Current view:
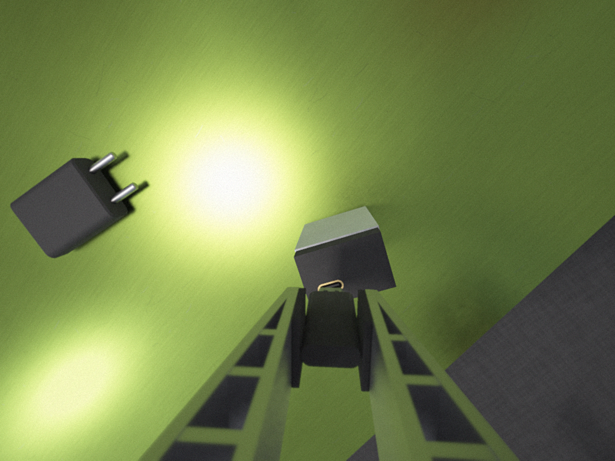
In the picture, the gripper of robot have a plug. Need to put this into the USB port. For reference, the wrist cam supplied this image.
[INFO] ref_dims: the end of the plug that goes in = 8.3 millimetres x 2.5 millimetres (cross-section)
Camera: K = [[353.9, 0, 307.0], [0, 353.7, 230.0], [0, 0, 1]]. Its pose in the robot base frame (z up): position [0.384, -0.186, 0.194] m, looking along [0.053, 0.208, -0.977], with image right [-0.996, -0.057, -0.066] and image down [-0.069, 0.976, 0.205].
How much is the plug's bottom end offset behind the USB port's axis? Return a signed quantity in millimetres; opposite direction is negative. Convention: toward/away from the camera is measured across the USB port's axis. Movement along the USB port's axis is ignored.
-5.6
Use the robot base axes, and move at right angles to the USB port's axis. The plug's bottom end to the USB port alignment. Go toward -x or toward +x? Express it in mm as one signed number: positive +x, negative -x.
-0.2
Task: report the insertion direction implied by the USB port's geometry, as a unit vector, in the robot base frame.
[0.00, 0.00, -1.00]
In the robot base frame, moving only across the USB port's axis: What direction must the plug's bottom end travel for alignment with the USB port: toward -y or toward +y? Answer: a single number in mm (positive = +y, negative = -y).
5.6
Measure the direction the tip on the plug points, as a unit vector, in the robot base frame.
[0.00, 0.00, -1.00]
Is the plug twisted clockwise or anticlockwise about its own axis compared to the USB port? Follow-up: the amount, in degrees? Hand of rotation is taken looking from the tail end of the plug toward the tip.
clockwise, 18°
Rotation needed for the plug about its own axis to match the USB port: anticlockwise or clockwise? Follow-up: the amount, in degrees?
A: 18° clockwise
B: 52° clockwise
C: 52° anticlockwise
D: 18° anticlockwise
D
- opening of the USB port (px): (330, 287)
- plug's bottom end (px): (331, 290)
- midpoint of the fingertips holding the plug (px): (331, 317)
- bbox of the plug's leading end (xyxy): [318, 287, 343, 294]
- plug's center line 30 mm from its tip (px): (330, 336)
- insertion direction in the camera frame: [0.07, -0.20, 0.98]
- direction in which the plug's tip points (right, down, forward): [0.07, -0.20, 0.98]
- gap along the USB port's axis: 18.0 mm
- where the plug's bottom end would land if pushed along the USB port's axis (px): (331, 273)
